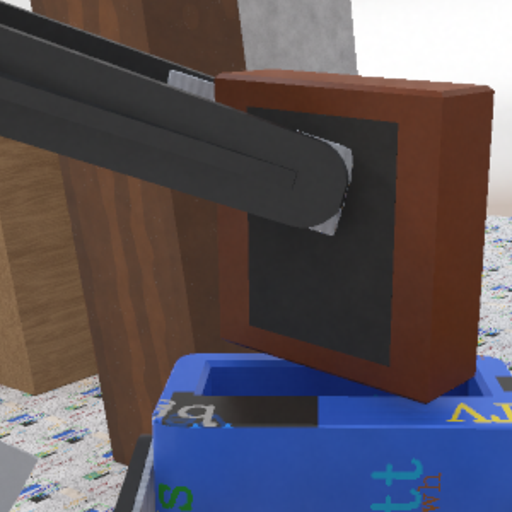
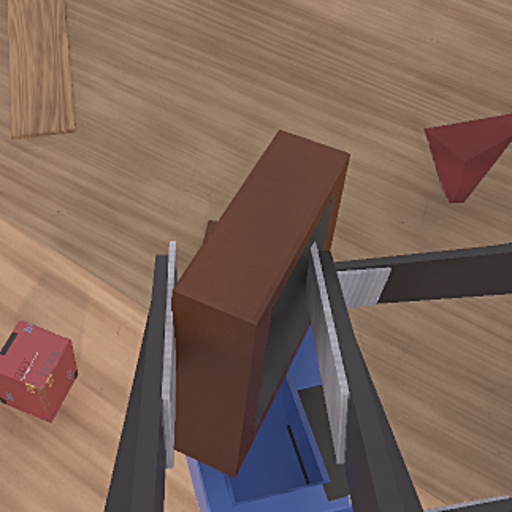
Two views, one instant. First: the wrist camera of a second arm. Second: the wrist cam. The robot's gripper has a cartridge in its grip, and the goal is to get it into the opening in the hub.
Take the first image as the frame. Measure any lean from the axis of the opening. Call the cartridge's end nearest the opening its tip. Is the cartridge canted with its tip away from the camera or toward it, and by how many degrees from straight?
Tip away from the camera, 3.9°
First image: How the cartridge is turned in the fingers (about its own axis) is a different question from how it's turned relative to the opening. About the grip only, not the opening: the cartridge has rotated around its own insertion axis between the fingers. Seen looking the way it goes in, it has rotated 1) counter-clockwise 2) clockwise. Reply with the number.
2
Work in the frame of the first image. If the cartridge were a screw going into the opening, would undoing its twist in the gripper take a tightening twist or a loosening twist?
It would take a loosening twist of 26.7 degrees.
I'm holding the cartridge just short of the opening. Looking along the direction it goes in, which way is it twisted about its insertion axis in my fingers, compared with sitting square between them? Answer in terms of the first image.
Clockwise
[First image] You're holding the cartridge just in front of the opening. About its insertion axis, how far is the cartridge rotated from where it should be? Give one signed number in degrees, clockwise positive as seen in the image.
+39.6°
